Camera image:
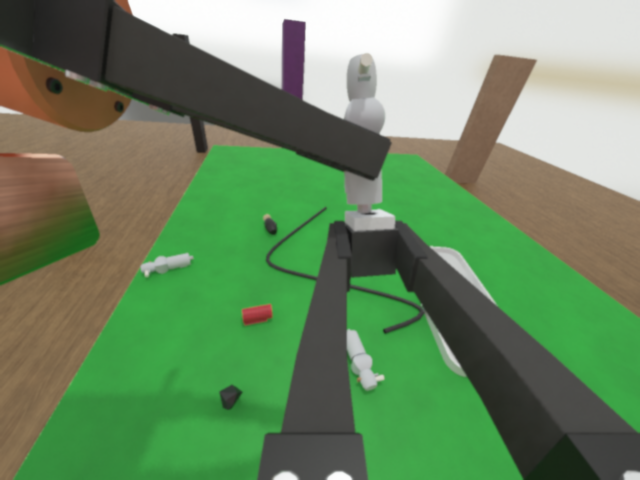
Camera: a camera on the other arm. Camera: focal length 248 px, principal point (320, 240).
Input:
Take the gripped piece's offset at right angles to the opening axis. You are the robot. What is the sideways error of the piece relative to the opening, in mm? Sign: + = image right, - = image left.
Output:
-2.1 mm
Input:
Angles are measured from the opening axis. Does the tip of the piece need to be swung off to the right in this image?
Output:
No.
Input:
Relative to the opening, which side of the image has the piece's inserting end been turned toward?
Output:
Right
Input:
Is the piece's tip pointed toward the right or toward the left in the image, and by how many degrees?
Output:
Toward the right, 3°
